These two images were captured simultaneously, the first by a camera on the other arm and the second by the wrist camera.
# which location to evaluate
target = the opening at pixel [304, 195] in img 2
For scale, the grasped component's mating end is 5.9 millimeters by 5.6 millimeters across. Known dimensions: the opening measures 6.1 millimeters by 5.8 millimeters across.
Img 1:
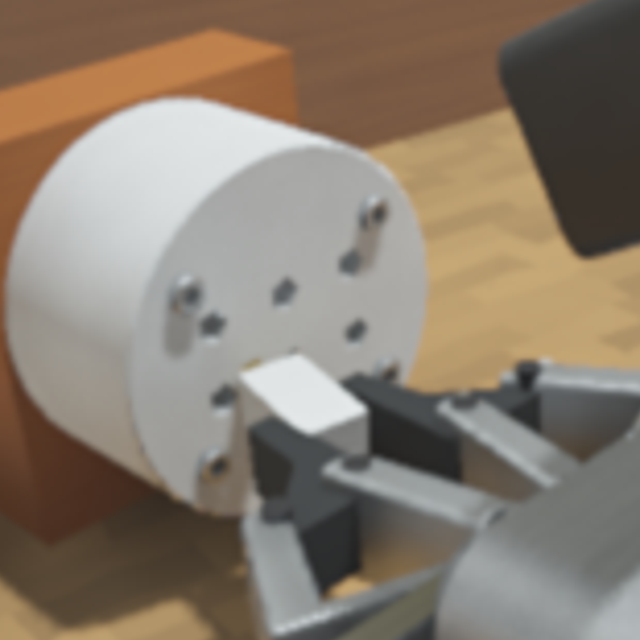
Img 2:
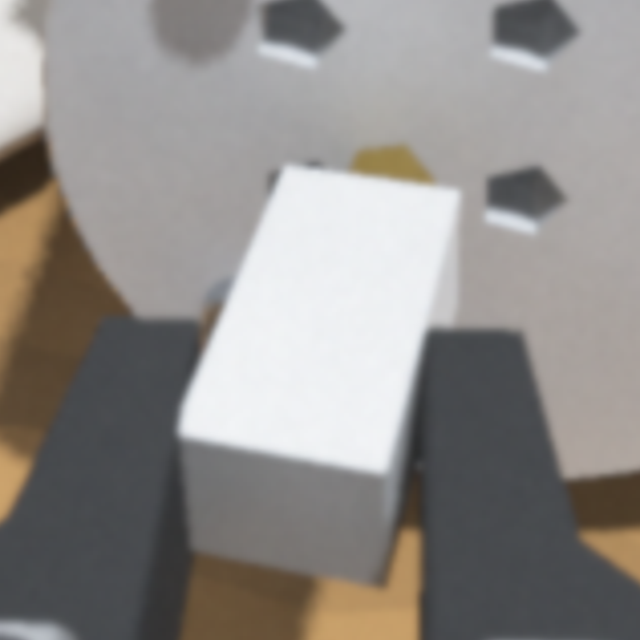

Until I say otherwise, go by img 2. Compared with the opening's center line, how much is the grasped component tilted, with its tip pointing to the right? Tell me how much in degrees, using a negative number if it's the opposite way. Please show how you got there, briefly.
Tip at (393, 173)
20 mm back along its center line: (318, 403)
If it were straight, that would be at (384, 395)
The difference has a component of 65.7 px to the left
At about 17.52 px/mm, that's 65.7 / 17.52 = 3.8 mm
Its tail end leans asin(3.8 / 20) = 11° that way, so its tip points to the right
Final answer: 11

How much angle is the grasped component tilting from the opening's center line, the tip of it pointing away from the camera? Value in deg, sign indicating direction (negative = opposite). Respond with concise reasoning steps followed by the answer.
If it were straight, the grasped component would be seen about 38° from end-on
It's seen about 43° from end-on
Its tail end leans 43 - 38 = 5° further from the camera, so its tip points nearer to the camera
Final answer: -5

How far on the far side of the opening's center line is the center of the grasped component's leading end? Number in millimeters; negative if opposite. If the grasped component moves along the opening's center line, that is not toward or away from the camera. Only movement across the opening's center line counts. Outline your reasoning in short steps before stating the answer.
Img 2: tip at (393, 173), opening at (304, 195)
Img 1: tip at (253, 373), opening at (223, 399)
Let g be the gap along the axis, d the offset away from img 2's camera, and s the offset to the right in img 2
s ≈ 6.1 mm
In img 2 it looks -2.2 mm out along the axis: 0.64 g + 0.77 d - 0.04 s = -2.2
In img 1 it looks -6.3 mm across the axis (down is positive): 0.76 d - 0.65 s = -6.3
Solving: g = 0.6 mm, d = -3.1 mm
Final answer: -3.1

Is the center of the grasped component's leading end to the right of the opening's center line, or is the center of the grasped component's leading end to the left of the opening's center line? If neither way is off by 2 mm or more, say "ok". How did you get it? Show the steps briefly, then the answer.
Tip at (393, 173), opening at (304, 195)
Gap along the axis ≈ 0.7 mm
Pushed straight in, it lands at (393, 166)
Its miss has a component of 86.7 px to the right
Scale that way ≈ 14.32 px/mm
Offset = 86.7 / 14.32 = 6.1 mm
Final answer: Right
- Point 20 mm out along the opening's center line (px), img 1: (301, 439)
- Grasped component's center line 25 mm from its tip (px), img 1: (329, 441)
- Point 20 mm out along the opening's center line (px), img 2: (277, 416)
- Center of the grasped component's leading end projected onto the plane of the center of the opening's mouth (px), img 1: (250, 372)

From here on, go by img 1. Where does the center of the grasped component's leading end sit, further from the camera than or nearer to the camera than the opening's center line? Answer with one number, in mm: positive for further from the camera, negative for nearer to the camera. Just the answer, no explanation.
2.7

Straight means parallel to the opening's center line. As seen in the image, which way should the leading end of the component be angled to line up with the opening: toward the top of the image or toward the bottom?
bottom

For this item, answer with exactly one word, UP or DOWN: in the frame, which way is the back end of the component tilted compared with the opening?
DOWN

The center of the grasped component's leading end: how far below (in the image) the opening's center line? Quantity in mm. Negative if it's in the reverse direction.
-6.3

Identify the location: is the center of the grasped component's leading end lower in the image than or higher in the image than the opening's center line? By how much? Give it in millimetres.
Higher, 6.3 mm
